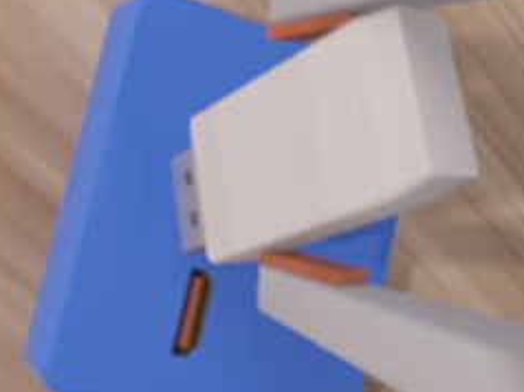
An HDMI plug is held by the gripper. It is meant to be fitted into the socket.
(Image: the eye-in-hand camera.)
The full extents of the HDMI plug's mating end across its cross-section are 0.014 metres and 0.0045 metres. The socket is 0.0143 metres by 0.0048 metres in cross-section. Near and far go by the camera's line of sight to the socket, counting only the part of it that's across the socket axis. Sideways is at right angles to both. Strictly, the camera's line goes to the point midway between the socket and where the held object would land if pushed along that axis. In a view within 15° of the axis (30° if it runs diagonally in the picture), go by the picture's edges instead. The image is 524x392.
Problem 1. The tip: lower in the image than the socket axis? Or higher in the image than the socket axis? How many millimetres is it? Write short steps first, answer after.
Tip at (188, 205), socket at (193, 313)
Gap along the axis ≈ 8.7 mm
Pushed straight in, it lands at (165, 200)
Its miss has a component of 96.9 px up in the image
Scale that way ≈ 6.37 px/mm
Offset = 96.9 / 6.37 = 15.2 mm
Answer: 15.2 mm higher
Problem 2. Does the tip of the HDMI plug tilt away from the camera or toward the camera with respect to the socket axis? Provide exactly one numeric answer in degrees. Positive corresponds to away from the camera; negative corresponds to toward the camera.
-1
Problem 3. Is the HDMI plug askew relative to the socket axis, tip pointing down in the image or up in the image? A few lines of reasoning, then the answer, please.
Tip at (188, 205)
30 mm back along its center line: (319, 145)
If it were straight, that would be at (296, 228)
The difference has a component of 88.6 px up in the image
At about 8.34 px/mm, that's 88.6 / 8.34 = 10.6 mm
Its back end leans asin(10.6 / 30) = 21° that way, so its tip points down in the image
Answer: Down
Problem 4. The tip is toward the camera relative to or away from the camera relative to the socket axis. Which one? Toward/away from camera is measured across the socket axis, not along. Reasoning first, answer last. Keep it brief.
Tip at (188, 205), socket at (193, 313)
Gap along the axis ≈ 8.7 mm
Pushed straight in, it lands at (165, 200)
Its miss has a component of 64.9 px toward the camera
Scale that way ≈ 5.68 px/mm
Offset = 64.9 / 5.68 = 11.4 mm
Answer: Toward
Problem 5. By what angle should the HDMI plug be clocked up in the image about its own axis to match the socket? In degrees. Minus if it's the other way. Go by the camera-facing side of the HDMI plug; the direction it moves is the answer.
13
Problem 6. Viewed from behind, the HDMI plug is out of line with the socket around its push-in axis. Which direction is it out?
Counterclockwise
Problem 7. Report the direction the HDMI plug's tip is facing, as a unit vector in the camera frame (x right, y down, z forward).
[-0.62, 0.30, 0.72]
